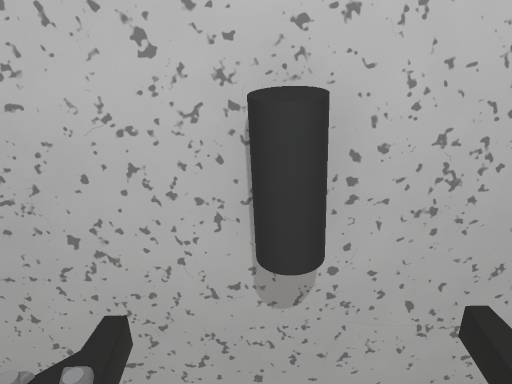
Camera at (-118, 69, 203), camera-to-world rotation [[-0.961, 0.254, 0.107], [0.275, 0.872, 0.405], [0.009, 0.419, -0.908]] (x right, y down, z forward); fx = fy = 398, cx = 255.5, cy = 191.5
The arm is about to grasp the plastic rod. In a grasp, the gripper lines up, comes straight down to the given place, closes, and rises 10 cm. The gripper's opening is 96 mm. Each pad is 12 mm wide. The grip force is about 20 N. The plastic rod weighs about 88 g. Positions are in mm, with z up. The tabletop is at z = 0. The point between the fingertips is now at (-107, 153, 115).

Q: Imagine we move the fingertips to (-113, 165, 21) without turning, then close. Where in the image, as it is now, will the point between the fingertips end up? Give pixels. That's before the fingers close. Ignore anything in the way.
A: (295, 208)

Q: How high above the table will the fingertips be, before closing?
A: 21 mm

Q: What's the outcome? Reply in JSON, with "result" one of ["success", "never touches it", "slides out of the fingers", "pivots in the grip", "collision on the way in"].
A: {"result": "success"}
